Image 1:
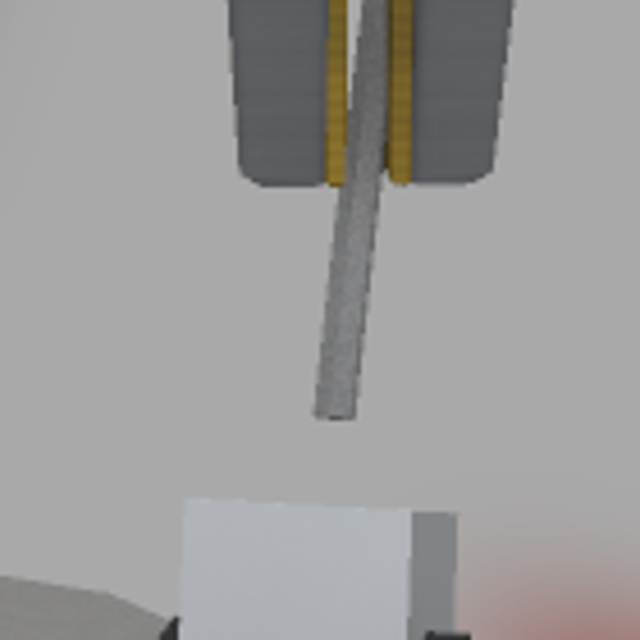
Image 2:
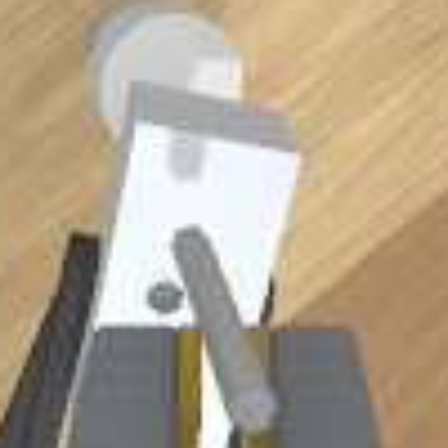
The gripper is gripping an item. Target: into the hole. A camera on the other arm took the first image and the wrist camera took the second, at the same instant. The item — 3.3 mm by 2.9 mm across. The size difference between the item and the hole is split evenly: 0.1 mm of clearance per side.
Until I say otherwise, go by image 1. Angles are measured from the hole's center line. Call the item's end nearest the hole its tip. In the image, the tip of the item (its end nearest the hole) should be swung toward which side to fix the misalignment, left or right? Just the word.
right

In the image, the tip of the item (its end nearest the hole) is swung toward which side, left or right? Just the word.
left

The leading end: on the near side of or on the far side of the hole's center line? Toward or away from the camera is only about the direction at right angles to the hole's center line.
Far side

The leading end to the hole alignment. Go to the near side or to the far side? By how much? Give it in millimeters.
Near side, 7.8 mm

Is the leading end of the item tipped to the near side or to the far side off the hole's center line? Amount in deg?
0°

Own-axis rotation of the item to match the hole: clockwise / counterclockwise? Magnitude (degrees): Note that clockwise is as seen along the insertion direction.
Unclear from this view: probably between 20° clockwise and 12° counterclockwise. A closer look or another angle would help.
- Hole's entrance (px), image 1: [312, 505]
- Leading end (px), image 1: [334, 419]
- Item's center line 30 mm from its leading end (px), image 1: [379, 33]
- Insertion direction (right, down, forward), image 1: [-0.03, 0.98, -0.17]
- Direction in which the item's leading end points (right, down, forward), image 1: [-0.09, 0.98, -0.19]
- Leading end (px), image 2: [189, 241]
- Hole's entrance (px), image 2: [165, 297]
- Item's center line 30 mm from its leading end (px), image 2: [246, 394]
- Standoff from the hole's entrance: 6.6 mm
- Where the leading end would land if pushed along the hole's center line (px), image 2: [184, 217]
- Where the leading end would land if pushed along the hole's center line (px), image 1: [330, 506]

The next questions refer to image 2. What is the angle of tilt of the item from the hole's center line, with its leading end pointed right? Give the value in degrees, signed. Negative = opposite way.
-3

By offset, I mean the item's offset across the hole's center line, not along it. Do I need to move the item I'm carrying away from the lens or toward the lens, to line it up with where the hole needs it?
I need to move it away from the lens.

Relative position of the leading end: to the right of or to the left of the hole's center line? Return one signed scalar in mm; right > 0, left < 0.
3.0

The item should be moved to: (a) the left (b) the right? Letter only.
a
